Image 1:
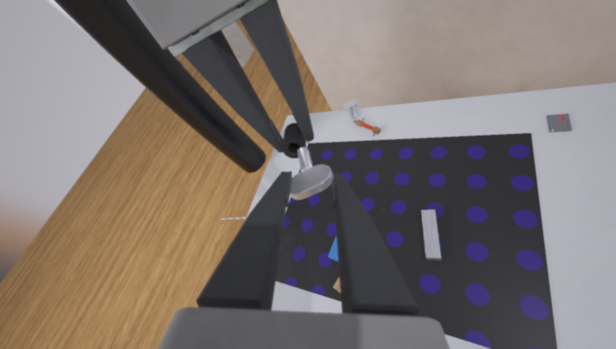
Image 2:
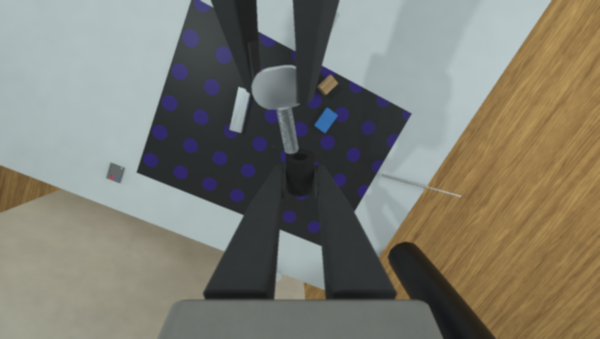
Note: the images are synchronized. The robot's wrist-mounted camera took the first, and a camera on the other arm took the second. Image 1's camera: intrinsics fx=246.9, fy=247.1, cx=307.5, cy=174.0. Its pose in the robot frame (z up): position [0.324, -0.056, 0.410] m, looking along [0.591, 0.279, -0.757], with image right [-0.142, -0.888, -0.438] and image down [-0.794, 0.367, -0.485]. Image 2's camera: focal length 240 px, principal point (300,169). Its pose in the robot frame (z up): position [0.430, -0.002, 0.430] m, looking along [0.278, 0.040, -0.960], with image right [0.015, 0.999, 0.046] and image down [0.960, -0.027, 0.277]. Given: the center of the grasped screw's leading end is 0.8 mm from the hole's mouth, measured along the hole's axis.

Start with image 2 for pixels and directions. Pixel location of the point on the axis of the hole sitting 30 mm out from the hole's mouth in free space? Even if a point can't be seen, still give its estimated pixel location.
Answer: (300,114)

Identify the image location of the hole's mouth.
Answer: (300,155)

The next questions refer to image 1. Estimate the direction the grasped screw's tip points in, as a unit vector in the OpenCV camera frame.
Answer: [-0.12, -0.54, 0.83]

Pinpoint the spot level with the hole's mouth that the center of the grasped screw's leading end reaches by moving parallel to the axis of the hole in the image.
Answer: (303,151)

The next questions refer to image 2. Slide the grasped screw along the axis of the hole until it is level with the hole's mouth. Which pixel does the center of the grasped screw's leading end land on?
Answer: (291,151)

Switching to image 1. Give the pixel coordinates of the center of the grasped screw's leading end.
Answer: (303,152)

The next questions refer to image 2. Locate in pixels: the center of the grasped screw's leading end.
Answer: (291,150)

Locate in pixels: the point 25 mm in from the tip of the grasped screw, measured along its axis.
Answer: (285,117)

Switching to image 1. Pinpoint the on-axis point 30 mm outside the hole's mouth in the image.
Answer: (292,169)

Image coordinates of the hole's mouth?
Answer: (294,148)

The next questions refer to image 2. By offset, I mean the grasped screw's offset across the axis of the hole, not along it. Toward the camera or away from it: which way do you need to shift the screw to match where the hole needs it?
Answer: Toward

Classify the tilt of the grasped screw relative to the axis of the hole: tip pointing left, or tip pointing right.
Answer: Right

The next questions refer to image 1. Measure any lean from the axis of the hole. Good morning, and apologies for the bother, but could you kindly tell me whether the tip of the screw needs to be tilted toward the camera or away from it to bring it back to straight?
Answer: Toward

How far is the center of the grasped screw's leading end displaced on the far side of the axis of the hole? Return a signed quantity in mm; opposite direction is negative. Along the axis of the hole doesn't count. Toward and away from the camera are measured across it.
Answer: 2.4
